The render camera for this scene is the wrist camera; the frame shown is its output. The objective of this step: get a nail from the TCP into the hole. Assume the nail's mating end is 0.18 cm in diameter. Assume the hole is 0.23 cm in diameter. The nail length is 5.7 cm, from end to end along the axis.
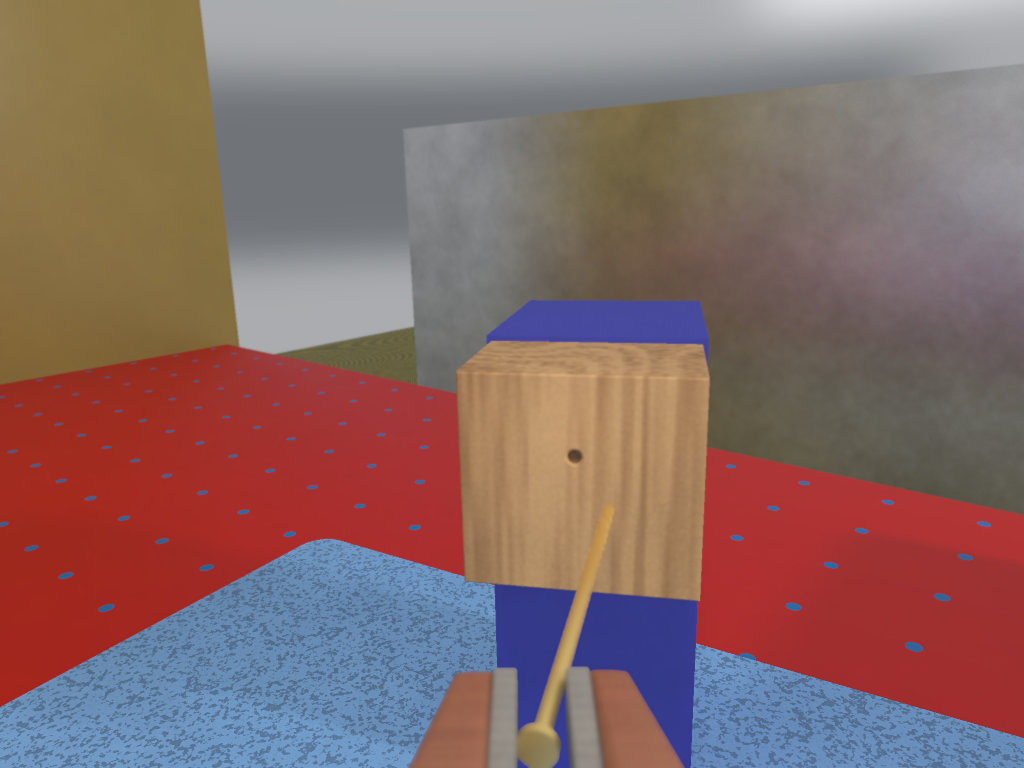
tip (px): (610, 503)
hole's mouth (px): (574, 457)
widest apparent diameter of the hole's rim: 14 px
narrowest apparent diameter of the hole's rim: 13 px
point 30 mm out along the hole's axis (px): (545, 538)
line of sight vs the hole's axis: 21°
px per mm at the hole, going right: 6.1
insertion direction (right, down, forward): [0.20, -0.25, 0.95]
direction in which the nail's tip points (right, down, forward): [0.24, -0.23, 0.94]
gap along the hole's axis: 3.6 mm
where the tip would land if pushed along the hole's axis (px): (612, 494)
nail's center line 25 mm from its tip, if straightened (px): (595, 580)
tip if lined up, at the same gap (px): (571, 465)
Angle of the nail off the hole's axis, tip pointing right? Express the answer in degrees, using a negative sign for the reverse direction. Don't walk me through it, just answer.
2
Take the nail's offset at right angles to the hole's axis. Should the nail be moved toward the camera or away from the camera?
toward the camera
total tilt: 2°
